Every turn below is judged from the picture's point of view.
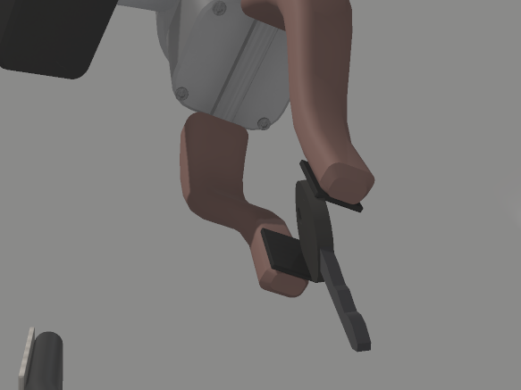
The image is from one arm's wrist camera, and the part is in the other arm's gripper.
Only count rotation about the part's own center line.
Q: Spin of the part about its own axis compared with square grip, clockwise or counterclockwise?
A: Counterclockwise
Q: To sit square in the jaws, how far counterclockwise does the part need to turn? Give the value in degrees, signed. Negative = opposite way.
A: -31
